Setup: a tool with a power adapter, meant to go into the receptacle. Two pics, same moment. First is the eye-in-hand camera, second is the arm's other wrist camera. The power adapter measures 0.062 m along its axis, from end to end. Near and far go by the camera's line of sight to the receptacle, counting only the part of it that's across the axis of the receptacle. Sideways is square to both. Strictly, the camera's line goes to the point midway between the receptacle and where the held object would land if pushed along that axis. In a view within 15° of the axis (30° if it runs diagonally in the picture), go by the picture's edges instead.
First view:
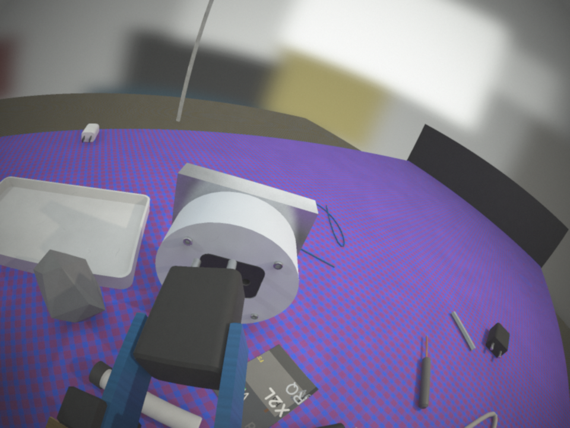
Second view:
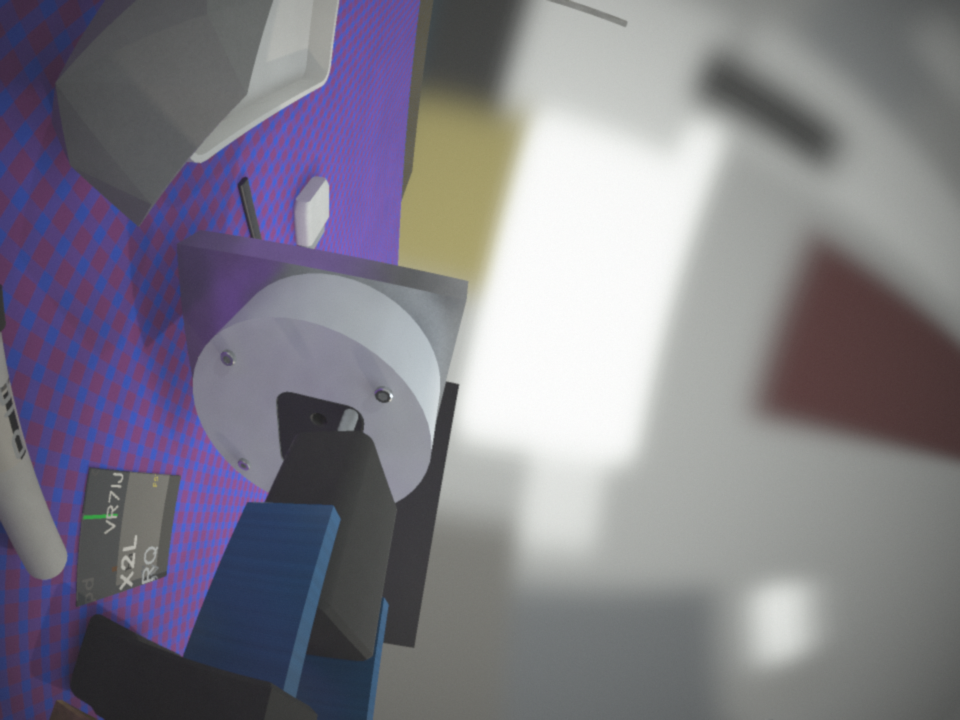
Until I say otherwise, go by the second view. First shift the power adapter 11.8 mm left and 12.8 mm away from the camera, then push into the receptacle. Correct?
No. Turn the power adapter 19 degrees clockwise, as seen from its back end. Then make that move, and slide it straight in.

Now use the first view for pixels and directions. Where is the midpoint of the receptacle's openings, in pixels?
(229, 278)

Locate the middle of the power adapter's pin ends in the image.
(214, 261)

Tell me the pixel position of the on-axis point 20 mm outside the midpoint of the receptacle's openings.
(223, 306)

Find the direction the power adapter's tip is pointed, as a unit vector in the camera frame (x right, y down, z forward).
[0.01, -0.53, 0.85]

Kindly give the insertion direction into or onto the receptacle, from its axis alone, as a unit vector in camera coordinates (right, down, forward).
[-0.02, -0.53, 0.85]

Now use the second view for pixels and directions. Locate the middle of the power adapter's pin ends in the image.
(359, 438)

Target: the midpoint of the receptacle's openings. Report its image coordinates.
(318, 440)

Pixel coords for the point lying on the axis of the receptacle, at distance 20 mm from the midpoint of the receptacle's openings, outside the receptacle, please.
(300, 486)

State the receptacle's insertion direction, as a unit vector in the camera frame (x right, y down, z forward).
[0.01, -0.54, 0.84]

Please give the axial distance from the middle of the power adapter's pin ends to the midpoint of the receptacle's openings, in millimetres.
4.2 mm

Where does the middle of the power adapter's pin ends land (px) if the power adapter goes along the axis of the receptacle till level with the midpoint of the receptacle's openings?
(362, 429)

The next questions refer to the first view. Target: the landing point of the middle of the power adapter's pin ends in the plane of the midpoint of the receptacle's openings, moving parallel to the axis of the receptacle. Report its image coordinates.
(216, 255)

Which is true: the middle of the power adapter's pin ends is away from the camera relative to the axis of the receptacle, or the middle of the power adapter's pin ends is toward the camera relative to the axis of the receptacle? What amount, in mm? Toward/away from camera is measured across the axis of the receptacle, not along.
Toward, 14.4 mm

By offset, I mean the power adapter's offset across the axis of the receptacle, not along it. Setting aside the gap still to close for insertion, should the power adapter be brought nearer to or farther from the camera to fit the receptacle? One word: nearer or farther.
farther
